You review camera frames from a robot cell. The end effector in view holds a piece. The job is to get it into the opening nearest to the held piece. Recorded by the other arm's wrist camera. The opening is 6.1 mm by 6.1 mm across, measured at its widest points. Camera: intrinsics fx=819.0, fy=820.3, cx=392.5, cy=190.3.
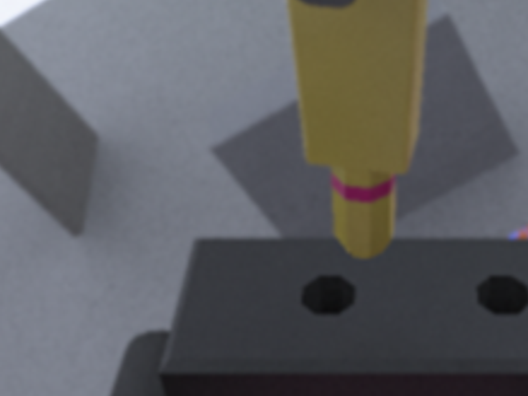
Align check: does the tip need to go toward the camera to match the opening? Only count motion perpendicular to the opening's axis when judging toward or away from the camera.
No
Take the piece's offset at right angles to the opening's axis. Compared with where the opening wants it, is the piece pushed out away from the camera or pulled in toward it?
Pulled in
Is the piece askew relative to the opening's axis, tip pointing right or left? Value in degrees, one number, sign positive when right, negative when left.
-1
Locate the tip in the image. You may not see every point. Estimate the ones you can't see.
[364, 245]
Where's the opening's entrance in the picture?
[328, 294]
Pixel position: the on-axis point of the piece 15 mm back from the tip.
[362, 127]
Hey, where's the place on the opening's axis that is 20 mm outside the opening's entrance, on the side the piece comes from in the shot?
[318, 158]
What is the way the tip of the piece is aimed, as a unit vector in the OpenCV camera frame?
[-0.01, 0.77, 0.64]
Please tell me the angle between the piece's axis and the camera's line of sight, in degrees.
47
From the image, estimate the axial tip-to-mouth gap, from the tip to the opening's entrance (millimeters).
10
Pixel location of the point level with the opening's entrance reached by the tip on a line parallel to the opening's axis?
[367, 311]
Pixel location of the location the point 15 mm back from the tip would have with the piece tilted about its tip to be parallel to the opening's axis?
[361, 129]
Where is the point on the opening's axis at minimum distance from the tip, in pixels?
[323, 228]
